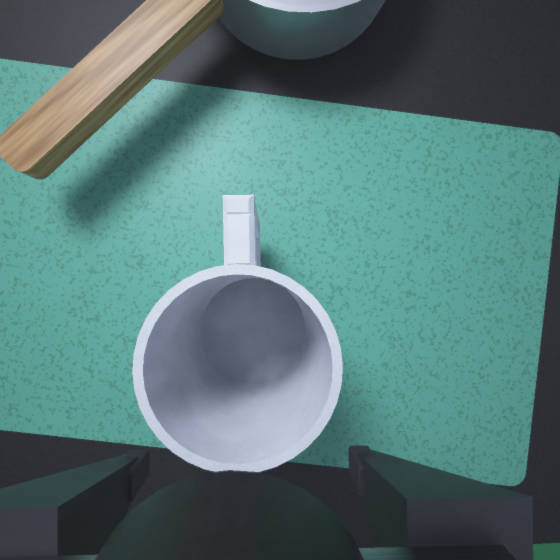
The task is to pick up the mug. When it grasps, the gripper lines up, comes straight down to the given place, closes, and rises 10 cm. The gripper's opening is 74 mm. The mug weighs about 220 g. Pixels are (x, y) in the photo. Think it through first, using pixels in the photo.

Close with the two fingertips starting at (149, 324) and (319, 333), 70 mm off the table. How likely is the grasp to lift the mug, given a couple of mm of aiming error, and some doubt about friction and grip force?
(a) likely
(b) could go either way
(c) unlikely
Way in: a finger hits the mug at (333, 359).
Answer: c
